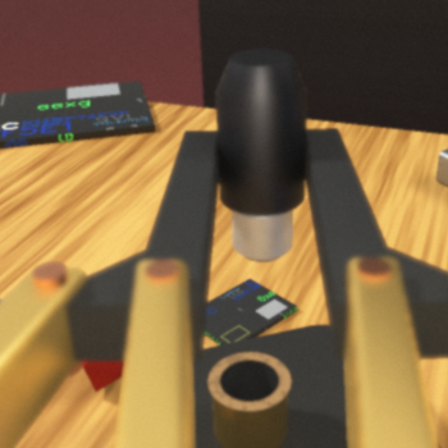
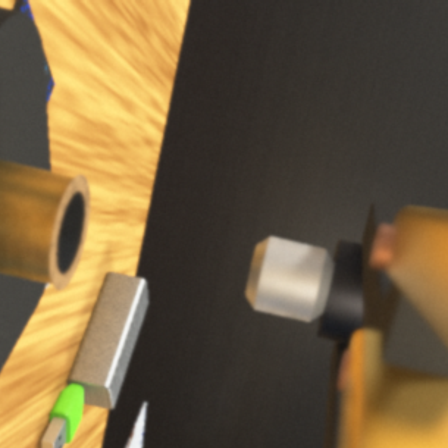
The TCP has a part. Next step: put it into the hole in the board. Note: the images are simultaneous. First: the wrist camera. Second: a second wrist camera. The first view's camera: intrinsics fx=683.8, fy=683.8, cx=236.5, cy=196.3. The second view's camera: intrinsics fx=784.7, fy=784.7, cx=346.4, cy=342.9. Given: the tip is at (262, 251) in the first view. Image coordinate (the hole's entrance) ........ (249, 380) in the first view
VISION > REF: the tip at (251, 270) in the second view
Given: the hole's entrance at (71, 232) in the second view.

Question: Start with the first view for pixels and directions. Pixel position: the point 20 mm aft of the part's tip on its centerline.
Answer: (261, 169)
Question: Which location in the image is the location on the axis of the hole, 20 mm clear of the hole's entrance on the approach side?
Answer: (248, 310)
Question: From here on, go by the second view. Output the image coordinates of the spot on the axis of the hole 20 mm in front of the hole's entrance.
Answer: (193, 260)
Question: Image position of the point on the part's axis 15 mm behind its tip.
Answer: (333, 289)
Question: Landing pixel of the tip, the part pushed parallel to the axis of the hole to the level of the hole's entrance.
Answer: (87, 232)
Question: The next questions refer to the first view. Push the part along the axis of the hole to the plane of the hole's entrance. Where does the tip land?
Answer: (263, 352)
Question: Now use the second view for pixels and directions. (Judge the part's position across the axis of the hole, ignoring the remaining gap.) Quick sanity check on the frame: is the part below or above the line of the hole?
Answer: Above
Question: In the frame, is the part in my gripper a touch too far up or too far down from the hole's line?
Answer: up
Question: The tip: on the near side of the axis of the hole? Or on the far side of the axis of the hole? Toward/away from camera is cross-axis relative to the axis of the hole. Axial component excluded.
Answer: Far side
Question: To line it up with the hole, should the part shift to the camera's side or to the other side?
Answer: the camera's side
